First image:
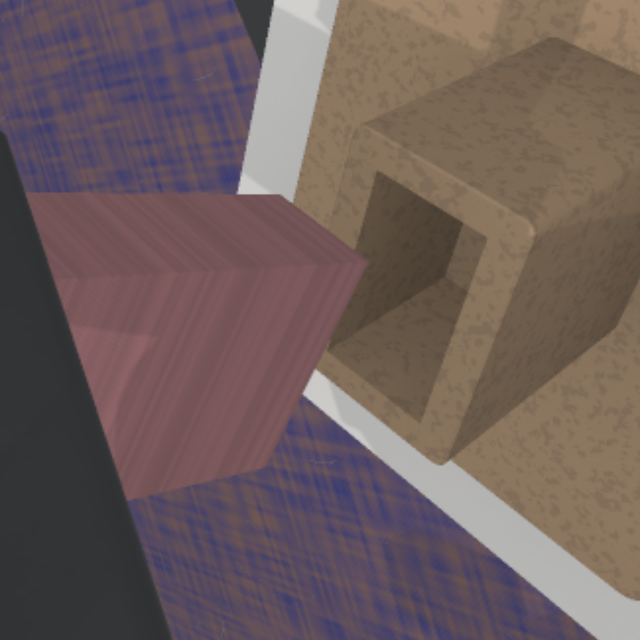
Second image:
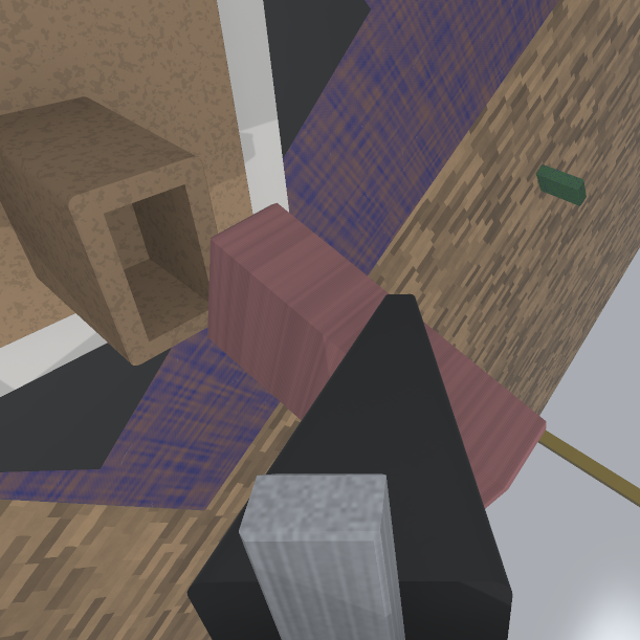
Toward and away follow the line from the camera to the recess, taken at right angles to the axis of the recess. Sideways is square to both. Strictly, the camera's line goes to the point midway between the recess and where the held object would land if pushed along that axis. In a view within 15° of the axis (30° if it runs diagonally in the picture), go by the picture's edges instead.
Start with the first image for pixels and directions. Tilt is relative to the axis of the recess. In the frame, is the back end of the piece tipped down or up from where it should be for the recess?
up
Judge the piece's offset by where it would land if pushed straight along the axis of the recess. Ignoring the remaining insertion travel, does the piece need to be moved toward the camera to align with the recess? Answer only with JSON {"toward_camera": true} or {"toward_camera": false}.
{"toward_camera": true}
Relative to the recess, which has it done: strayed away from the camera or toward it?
away
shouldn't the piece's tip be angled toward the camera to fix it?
yes
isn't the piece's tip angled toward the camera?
no
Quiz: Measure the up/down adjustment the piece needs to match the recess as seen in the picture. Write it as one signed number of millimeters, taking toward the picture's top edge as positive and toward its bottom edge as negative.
-6 mm
